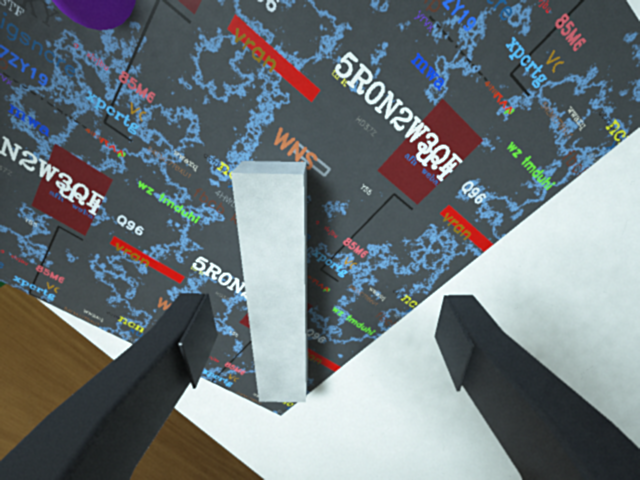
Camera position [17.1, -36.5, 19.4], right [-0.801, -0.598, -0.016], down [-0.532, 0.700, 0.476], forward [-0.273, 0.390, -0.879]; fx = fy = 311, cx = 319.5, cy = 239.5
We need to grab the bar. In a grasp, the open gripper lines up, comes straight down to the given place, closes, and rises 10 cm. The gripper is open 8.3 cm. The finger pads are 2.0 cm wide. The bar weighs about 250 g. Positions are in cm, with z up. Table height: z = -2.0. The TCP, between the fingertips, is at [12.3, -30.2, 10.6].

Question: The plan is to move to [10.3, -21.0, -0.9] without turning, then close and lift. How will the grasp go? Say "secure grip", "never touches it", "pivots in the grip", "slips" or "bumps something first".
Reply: secure grip

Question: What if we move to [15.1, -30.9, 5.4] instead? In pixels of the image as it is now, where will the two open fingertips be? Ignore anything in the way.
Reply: [203, 206] and [375, 206]

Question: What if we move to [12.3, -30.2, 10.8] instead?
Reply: [211, 320] and [440, 321]

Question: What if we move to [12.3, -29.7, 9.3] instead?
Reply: [218, 300] and [419, 301]

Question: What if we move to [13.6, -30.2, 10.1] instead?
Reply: [188, 290] and [410, 291]

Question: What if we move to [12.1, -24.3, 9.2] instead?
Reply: [170, 371] and [341, 372]

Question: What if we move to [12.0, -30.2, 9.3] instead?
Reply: [230, 296] and [433, 297]

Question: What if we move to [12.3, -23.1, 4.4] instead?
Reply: [192, 316] and [323, 317]

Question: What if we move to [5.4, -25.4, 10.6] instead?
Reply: [294, 439] and [464, 441]
